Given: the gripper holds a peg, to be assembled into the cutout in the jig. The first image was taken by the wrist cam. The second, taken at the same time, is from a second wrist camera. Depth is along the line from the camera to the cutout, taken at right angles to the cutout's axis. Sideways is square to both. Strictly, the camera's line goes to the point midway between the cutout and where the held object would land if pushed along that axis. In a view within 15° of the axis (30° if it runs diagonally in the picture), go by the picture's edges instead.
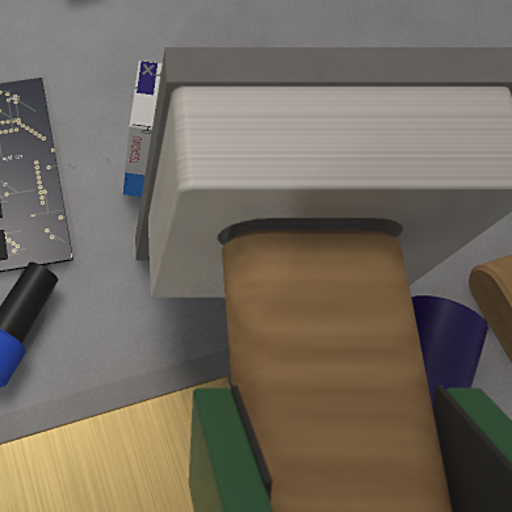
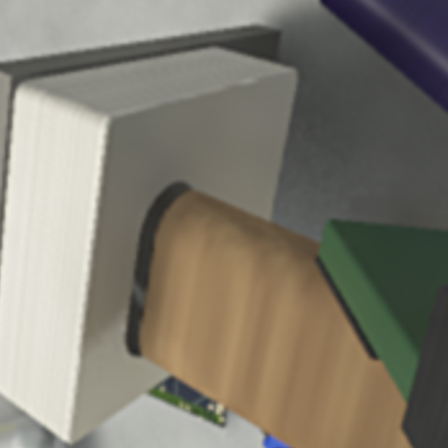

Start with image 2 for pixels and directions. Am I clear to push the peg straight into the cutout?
Yes. It's lined up and straight, so slide it straight in.
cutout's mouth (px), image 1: [308, 235]
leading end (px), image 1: [309, 243]
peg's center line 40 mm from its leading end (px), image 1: [337, 457]
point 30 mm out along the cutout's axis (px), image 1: [330, 389]
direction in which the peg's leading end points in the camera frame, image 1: [0.01, -0.91, 0.42]
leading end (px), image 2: [168, 273]
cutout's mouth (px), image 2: [160, 270]
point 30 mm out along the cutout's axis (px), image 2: [306, 345]
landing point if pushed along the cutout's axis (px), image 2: [161, 270]
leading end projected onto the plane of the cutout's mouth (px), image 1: [308, 235]
